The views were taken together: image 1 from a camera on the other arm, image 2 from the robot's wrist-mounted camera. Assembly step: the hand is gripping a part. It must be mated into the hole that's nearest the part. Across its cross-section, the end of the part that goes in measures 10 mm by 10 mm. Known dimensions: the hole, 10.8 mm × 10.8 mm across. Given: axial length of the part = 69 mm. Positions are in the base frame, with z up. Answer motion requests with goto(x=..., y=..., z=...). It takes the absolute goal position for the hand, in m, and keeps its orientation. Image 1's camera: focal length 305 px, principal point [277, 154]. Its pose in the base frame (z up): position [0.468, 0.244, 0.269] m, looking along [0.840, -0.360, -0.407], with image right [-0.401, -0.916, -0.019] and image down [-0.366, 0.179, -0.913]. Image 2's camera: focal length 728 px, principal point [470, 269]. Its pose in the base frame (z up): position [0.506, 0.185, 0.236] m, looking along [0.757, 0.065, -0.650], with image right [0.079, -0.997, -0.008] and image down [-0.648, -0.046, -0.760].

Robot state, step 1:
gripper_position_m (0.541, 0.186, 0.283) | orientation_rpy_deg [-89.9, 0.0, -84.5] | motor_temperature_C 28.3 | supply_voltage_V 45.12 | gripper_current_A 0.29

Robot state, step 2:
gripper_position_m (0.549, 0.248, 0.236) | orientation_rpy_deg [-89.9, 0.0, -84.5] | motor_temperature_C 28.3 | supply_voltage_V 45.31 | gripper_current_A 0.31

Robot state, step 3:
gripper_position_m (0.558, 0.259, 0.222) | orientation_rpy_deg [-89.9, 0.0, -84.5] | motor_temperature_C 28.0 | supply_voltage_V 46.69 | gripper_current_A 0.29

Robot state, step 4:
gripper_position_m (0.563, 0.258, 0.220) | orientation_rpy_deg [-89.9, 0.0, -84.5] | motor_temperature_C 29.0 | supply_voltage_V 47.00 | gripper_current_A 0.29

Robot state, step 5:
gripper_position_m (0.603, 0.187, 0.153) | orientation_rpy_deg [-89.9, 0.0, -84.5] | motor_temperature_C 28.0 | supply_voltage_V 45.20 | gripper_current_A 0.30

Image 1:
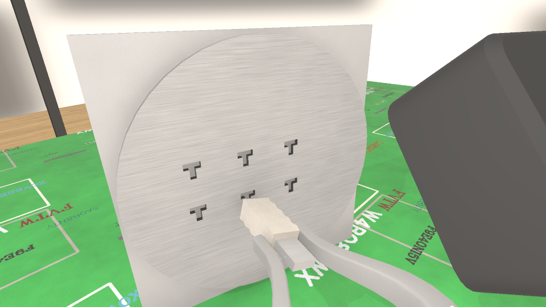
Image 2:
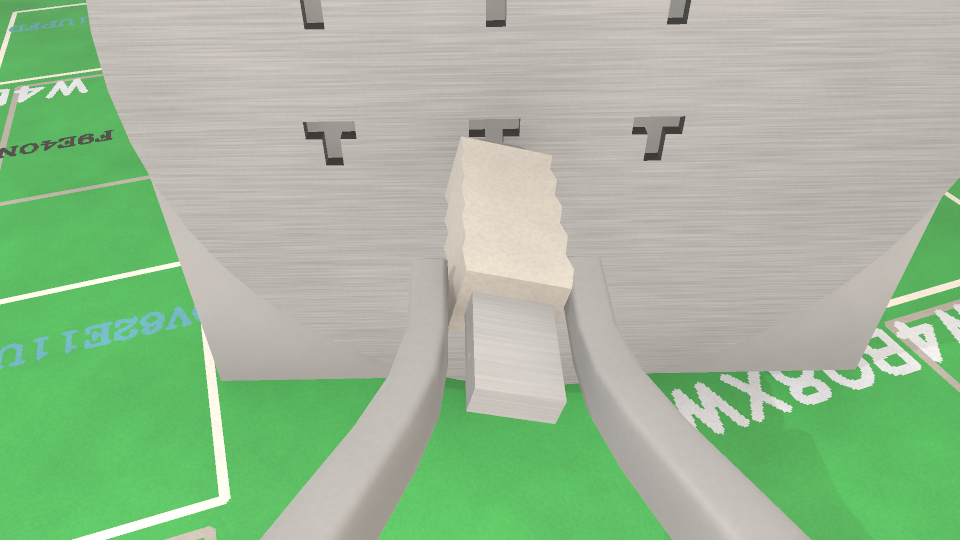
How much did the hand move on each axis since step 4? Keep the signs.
(0.040, -0.071, -0.067)

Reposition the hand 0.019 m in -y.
goto(x=0.603, y=0.168, z=0.153)

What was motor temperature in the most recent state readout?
28.0 C
